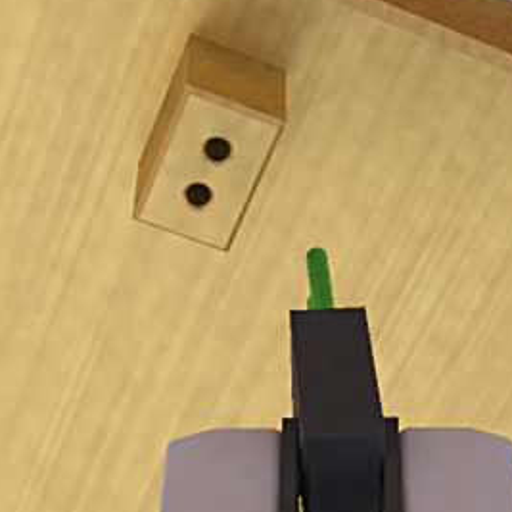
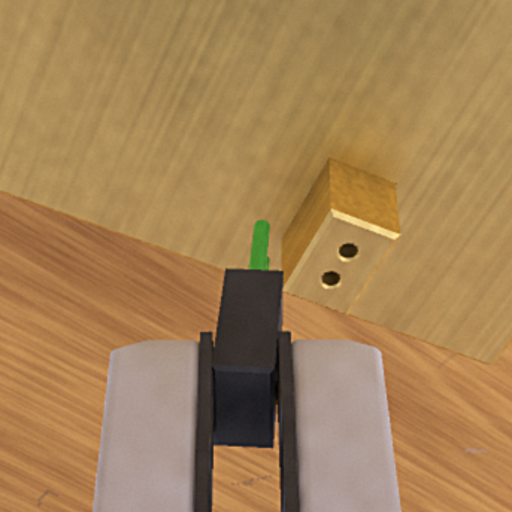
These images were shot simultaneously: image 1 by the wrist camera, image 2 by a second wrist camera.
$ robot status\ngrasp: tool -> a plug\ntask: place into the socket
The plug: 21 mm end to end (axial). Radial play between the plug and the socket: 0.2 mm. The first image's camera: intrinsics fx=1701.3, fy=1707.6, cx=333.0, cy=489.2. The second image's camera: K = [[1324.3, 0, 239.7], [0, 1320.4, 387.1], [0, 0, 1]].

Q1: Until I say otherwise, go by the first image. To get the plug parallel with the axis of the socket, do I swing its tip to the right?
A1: Yes
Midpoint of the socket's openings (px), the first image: [207, 174]

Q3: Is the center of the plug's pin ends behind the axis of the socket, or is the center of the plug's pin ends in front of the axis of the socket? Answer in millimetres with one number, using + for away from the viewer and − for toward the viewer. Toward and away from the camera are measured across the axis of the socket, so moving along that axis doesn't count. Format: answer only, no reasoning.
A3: 5.4

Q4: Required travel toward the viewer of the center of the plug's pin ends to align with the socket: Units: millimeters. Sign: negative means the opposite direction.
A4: 5.4
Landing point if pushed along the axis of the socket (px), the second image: [262, 214]

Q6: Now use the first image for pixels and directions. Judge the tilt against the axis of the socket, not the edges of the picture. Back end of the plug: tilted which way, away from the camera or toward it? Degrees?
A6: Away from the camera, 3°
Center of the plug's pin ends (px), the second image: [262, 243]

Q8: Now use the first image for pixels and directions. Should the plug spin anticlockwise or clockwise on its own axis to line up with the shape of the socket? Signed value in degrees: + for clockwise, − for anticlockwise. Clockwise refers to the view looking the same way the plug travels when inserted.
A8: 24
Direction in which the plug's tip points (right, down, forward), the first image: [-0.08, -0.65, 0.75]
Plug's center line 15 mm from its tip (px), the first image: [335, 423]
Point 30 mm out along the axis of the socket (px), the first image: [192, 455]
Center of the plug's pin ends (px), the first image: [316, 279]
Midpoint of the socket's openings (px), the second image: [339, 266]
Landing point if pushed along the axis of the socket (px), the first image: [315, 247]
